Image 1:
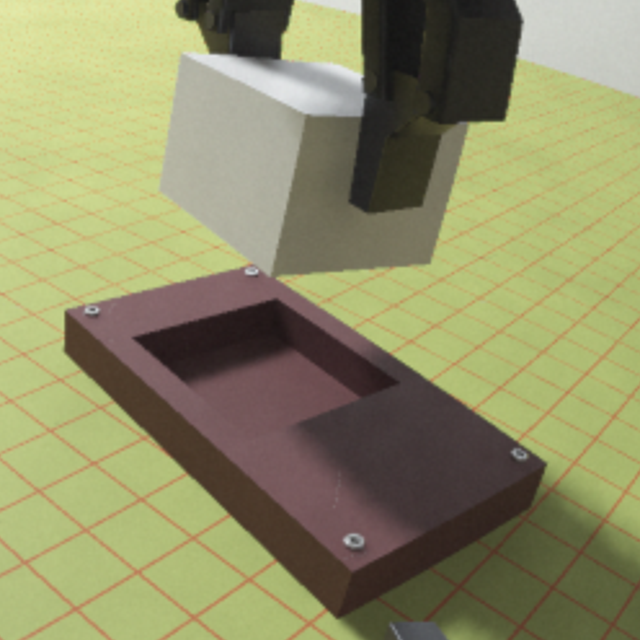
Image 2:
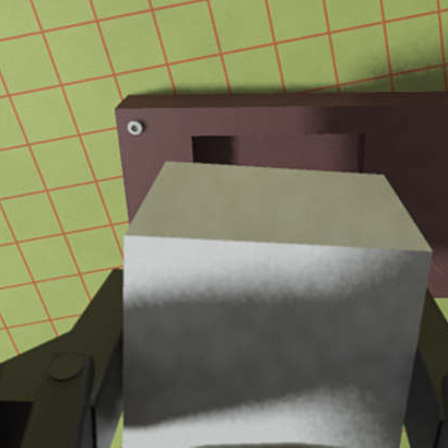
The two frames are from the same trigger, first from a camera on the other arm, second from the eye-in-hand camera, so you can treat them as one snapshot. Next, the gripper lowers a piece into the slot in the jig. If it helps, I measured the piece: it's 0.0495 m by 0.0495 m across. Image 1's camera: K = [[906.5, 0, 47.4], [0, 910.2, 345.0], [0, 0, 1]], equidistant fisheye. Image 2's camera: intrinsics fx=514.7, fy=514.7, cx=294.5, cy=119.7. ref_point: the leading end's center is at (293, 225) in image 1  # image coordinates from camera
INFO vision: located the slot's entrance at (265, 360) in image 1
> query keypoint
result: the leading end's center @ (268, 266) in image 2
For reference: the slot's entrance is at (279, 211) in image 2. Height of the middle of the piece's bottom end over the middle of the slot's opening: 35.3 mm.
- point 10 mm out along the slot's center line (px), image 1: (270, 326)
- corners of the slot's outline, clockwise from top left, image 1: (131, 337), (276, 298), (400, 383), (250, 440)
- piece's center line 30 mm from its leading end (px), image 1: (319, 108)
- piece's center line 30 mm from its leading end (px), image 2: (269, 352)
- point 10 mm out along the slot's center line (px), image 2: (279, 228)
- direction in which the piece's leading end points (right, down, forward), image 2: [-0.06, -0.25, 0.97]
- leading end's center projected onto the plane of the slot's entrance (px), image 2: (270, 195)
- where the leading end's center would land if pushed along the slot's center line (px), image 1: (274, 350)

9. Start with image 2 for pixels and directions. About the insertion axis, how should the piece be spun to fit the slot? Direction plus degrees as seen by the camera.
CCW 5.3°

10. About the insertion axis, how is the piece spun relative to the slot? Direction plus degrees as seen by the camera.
CW 5.3°

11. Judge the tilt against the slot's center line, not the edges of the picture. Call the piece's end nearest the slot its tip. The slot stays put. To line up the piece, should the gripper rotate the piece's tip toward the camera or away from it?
Rotate the tip 5.2° toward the camera.

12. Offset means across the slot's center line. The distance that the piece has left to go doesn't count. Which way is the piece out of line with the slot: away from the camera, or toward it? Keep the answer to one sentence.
It is out of line toward the camera.

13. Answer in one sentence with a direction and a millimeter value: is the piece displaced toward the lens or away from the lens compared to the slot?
It is displaced 5.3 mm toward the lens.

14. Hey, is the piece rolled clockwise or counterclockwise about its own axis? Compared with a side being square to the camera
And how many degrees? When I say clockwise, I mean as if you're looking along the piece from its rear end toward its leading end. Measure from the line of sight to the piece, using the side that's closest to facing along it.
clockwise, 5.2°

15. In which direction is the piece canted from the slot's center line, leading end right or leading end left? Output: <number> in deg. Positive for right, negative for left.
-1.5
